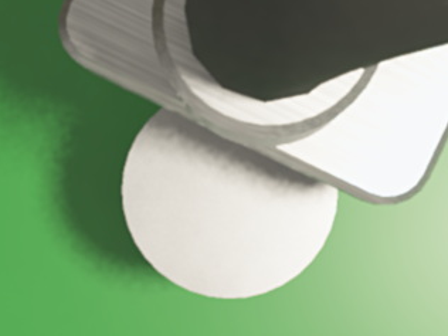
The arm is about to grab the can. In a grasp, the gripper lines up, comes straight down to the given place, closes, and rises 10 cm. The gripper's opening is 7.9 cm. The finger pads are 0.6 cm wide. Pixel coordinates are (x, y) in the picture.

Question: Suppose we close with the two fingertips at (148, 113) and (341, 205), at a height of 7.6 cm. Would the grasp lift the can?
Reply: Yes
